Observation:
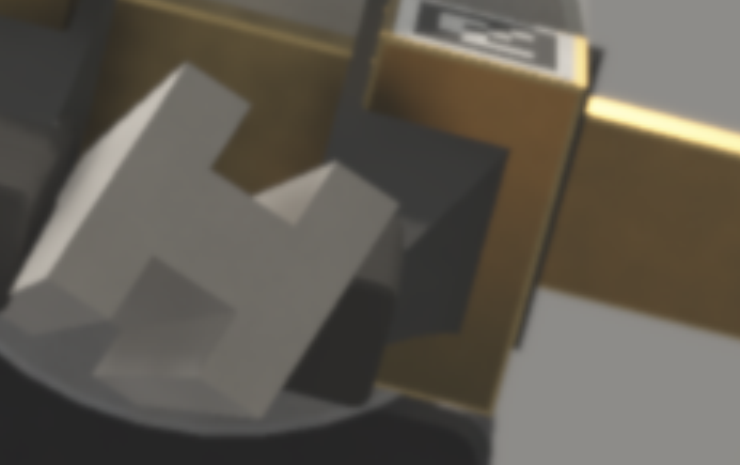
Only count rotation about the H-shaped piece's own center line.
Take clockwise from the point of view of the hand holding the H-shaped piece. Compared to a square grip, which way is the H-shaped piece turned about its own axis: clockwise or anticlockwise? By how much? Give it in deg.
18° anticlockwise
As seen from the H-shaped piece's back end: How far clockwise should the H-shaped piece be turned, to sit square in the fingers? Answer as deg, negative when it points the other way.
+18
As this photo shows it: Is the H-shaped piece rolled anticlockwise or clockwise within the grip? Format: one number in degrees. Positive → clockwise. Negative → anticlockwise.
+18
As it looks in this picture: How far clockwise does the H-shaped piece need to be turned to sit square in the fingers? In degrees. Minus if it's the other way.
-18
